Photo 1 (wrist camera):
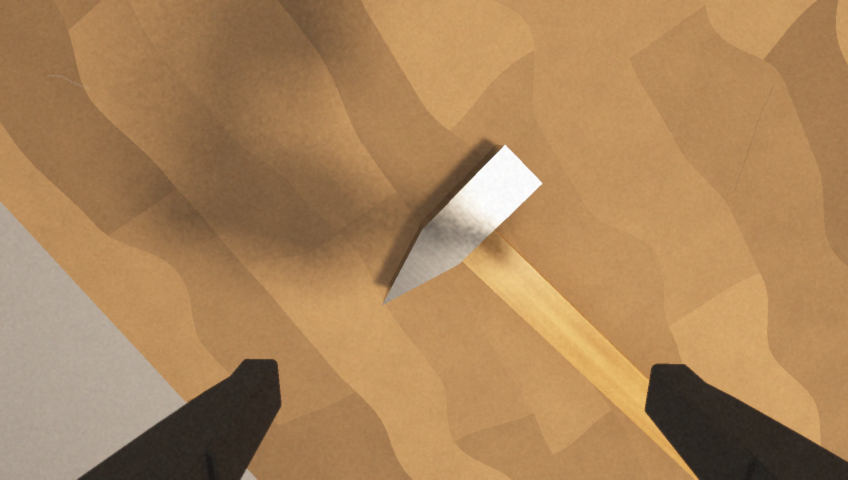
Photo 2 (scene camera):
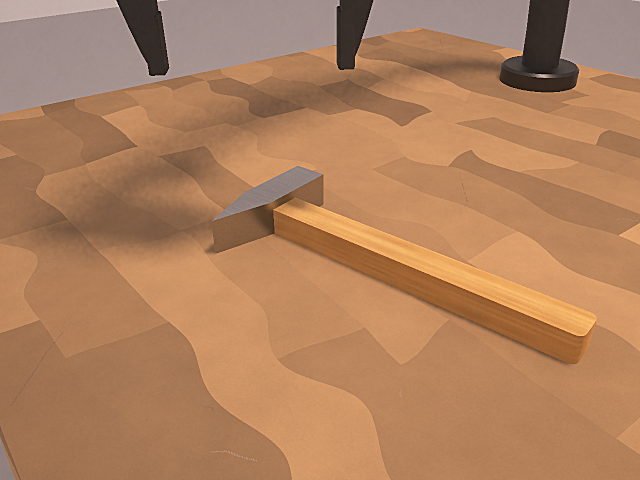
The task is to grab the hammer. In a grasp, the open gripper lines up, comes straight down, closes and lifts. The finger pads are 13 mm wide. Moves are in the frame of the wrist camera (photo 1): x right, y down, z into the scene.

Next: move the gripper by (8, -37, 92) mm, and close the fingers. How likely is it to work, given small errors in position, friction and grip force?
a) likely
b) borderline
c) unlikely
a
